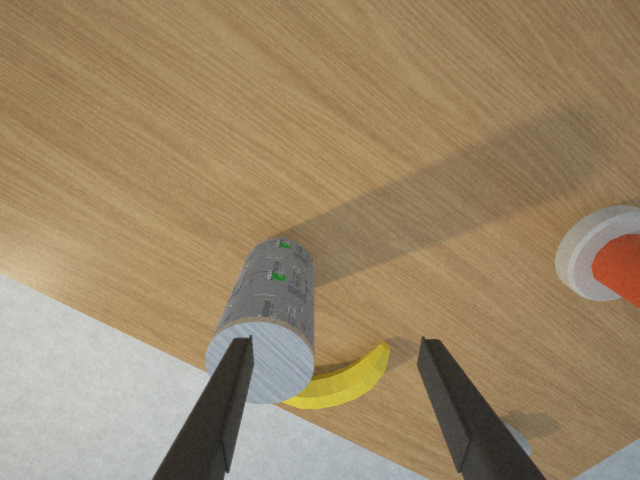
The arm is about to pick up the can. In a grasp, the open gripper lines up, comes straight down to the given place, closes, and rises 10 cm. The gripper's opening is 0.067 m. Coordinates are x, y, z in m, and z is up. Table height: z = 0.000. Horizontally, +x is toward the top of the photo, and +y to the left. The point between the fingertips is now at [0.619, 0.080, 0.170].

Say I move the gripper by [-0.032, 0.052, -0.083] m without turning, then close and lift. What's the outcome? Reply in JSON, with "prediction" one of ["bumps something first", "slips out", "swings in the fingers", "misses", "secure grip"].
{"prediction": "bumps something first"}

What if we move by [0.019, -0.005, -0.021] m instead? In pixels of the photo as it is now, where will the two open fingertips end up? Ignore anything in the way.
[268, 280] and [420, 282]

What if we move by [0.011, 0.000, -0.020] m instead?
[259, 298] and [409, 300]

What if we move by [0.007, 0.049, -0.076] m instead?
[193, 251] and [304, 253]

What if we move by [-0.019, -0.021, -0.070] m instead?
[309, 292] and [415, 293]
